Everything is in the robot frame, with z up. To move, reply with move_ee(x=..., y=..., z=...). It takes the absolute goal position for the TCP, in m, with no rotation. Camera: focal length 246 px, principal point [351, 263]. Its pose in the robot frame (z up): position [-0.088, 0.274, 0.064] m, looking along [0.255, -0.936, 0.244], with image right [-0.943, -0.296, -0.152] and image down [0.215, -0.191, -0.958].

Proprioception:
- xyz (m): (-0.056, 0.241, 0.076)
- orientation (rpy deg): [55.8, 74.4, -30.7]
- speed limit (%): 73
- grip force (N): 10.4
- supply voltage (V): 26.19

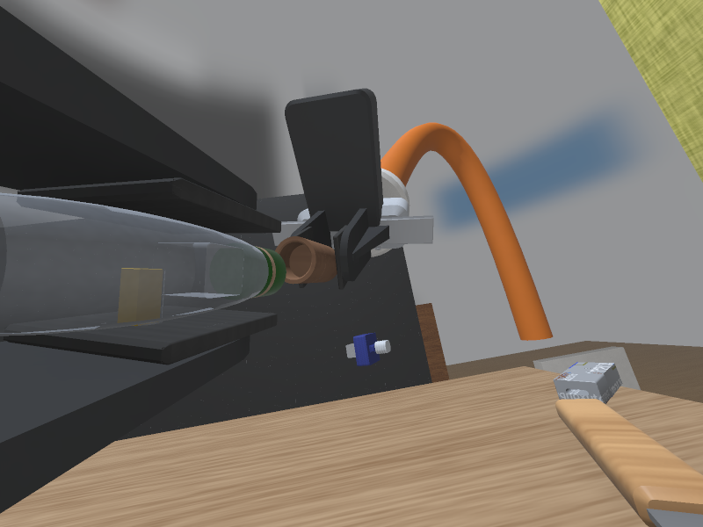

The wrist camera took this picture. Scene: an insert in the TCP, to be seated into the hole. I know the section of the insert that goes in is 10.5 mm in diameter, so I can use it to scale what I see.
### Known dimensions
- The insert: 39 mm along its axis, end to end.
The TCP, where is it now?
(-0.056, 0.241, 0.076)

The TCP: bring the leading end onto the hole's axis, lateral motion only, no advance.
move_ee(x=-0.051, y=0.242, z=0.082)
